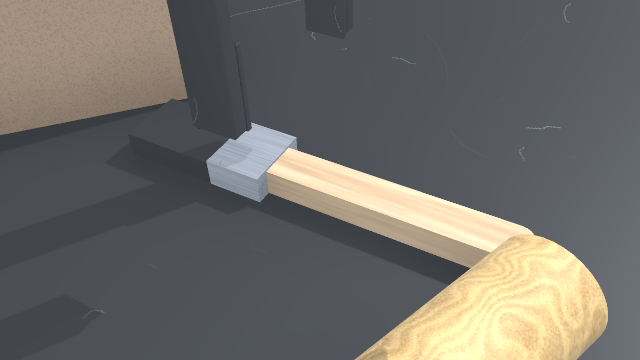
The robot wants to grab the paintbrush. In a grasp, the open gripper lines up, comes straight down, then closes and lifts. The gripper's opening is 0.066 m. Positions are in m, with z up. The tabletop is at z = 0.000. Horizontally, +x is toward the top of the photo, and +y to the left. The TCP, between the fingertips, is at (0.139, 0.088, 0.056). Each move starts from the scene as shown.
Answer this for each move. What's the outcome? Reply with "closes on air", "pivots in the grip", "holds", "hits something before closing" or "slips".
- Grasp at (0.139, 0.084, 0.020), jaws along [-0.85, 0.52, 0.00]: closes on air
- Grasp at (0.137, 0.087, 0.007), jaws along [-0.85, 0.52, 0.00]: holds
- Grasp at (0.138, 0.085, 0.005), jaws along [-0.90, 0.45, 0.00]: holds
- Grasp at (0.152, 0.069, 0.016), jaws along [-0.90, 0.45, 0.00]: closes on air
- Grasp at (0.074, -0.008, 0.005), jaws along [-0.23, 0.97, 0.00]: hits something before closing
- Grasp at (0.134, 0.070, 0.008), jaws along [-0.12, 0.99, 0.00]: hits something before closing
